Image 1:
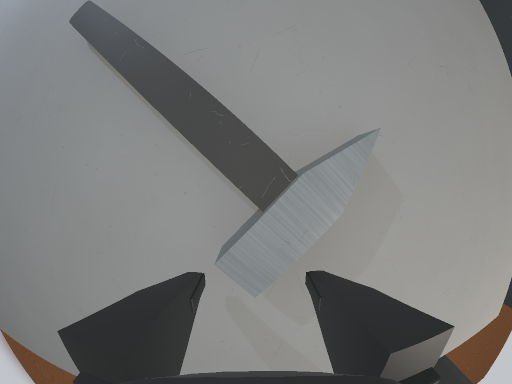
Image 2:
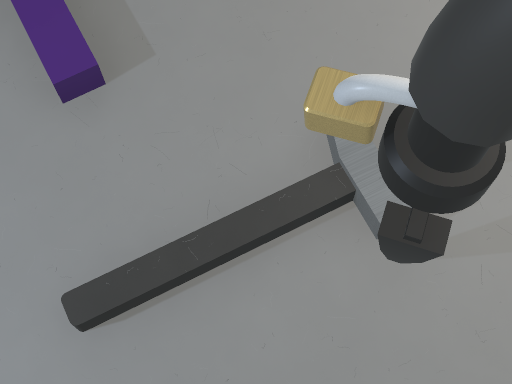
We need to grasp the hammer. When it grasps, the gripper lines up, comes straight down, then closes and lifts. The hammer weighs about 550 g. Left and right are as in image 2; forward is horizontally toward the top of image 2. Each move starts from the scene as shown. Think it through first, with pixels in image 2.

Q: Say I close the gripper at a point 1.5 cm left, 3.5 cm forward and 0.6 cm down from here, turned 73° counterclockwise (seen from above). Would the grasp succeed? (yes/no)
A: Open fingertips: [349, 151] and [413, 192]
Their height above the table: 0.9 cm
Way in: a finger hits the hammer at [354, 137].
Answer: no

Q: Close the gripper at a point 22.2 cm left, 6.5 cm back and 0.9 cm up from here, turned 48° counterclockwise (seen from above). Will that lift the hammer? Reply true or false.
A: Open fingertips: [65, 266] and [100, 338]
Their height above the table: 2.4 cm
Way in: clear.
Between the pads: nothing. They close 0.3 cm short of it.
Answer: false
